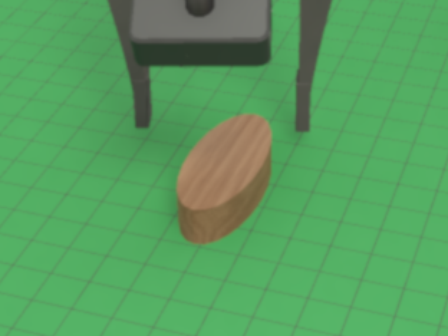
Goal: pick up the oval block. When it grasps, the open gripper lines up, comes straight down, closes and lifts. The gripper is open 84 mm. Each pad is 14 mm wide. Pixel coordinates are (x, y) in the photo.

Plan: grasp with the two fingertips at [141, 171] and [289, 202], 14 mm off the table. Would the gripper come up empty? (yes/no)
no
